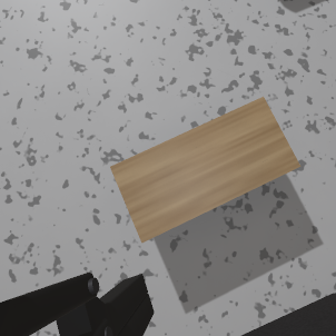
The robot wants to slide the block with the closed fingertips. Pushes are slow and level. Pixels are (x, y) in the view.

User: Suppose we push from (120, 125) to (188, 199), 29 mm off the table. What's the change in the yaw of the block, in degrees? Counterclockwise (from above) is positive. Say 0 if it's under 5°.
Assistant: 39
